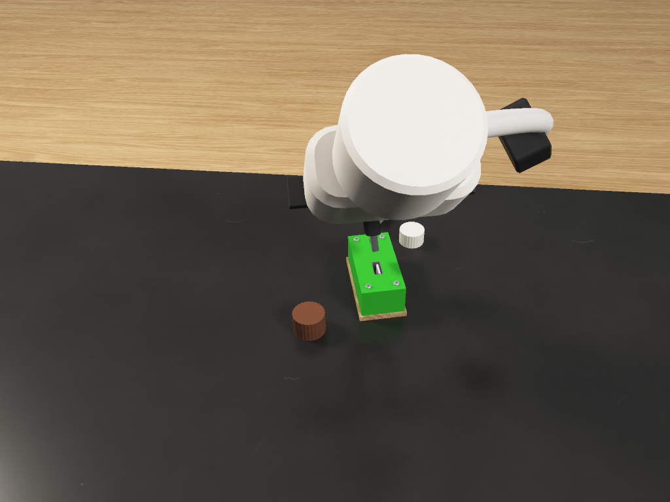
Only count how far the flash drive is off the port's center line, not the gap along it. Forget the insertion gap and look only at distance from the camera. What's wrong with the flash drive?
Too far from the camera.
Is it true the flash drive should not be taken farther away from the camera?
Yes
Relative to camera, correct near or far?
Near
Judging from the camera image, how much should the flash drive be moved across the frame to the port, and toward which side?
2.1 mm toward the right
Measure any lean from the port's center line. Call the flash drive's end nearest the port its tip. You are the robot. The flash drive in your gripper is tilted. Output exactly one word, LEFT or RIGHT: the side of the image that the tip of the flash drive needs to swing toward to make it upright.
LEFT
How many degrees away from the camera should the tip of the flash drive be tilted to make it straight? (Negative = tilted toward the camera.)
18°
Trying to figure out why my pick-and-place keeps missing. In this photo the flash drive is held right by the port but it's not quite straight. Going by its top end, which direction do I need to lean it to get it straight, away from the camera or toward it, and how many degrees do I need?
Toward the camera, 18°
